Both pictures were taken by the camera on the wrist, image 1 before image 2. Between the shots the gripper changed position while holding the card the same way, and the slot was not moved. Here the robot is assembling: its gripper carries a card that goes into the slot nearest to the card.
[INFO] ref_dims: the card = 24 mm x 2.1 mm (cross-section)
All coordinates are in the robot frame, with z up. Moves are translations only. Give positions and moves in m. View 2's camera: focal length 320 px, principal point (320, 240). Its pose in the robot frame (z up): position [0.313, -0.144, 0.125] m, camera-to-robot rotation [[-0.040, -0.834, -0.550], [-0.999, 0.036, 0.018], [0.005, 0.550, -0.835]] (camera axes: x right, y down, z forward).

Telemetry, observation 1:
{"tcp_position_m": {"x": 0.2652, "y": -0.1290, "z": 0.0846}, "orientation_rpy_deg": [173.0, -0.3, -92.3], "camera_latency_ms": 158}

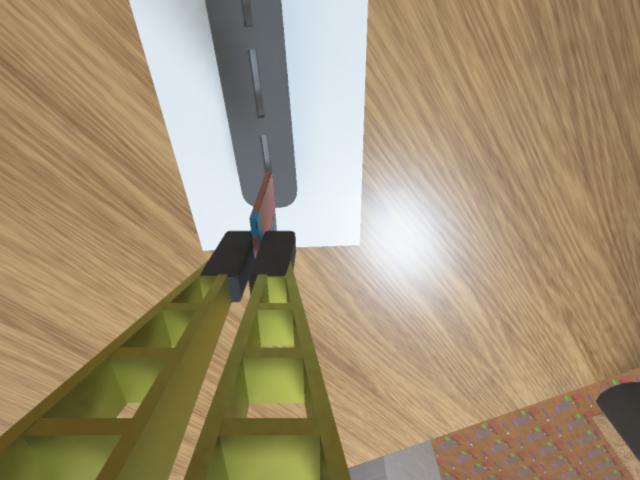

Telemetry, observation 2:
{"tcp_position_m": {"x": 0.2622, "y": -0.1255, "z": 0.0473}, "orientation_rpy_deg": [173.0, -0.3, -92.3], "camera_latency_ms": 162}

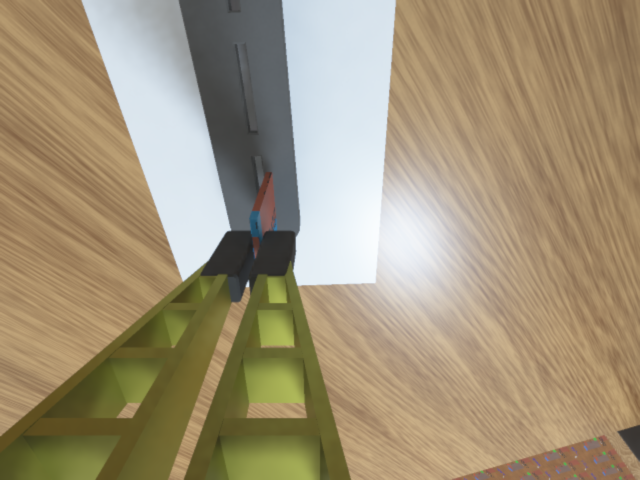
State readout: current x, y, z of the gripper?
{"x": 0.2622, "y": -0.1255, "z": 0.0473}
